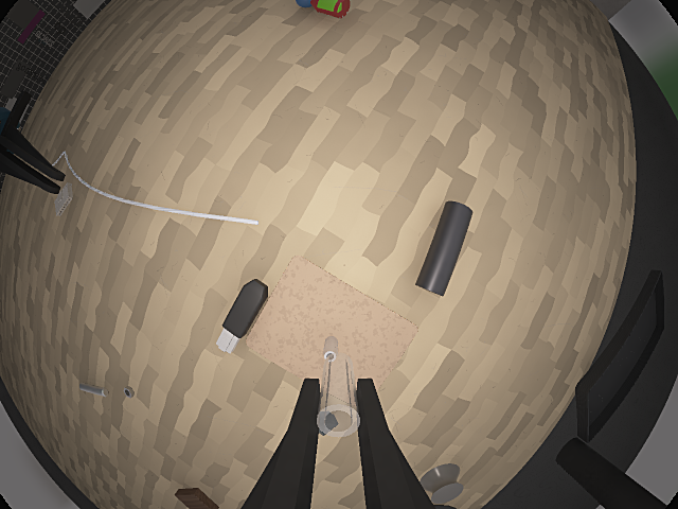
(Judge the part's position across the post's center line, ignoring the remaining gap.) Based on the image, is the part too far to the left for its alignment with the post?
No

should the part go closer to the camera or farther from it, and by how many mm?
farther from the camera, 3.5 mm

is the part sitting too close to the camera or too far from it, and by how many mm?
too close to the camera, 3.5 mm

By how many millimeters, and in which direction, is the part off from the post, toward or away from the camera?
3.5 mm toward the camera
